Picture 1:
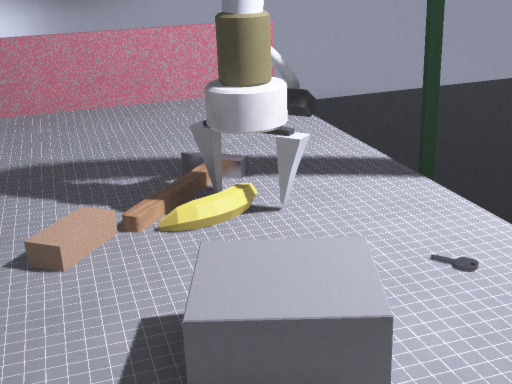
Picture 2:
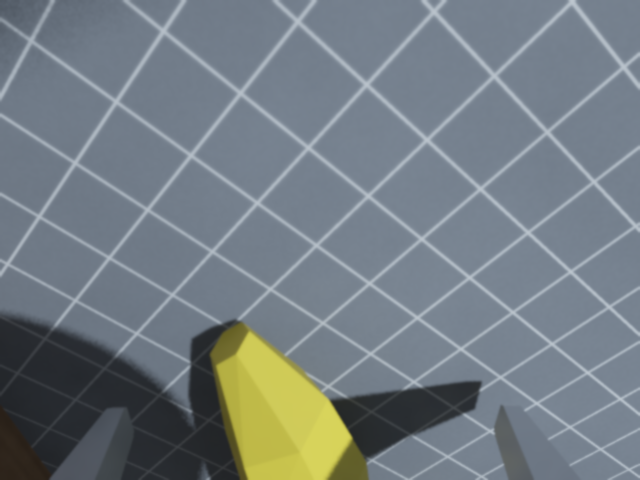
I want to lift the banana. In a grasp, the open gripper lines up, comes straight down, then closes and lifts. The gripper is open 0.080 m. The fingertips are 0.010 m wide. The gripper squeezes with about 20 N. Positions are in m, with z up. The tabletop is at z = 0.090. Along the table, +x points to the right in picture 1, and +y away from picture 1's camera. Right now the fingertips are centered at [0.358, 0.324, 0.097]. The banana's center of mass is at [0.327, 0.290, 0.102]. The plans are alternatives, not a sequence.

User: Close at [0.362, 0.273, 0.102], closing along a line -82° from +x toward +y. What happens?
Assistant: A finger hits the banana on the way in.

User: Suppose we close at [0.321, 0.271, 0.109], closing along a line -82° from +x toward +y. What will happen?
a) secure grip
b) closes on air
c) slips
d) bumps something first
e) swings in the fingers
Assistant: c

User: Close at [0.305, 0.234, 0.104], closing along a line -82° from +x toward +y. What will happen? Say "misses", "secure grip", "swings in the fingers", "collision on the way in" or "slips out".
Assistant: collision on the way in

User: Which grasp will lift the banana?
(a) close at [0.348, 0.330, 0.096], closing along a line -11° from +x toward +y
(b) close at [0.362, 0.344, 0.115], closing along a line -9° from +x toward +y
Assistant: (a)

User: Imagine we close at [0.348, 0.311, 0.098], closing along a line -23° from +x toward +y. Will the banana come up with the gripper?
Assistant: Yes.

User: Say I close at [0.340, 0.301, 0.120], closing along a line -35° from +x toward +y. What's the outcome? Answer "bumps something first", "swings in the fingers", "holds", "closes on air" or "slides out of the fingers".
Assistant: closes on air

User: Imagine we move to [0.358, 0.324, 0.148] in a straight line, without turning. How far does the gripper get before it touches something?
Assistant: All the way

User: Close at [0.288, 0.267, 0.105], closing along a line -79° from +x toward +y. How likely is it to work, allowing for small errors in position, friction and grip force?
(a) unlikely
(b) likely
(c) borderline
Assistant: c

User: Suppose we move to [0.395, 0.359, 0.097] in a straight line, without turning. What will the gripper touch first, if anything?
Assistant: Nothing

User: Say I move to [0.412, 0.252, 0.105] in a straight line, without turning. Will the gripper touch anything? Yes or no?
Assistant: Yes
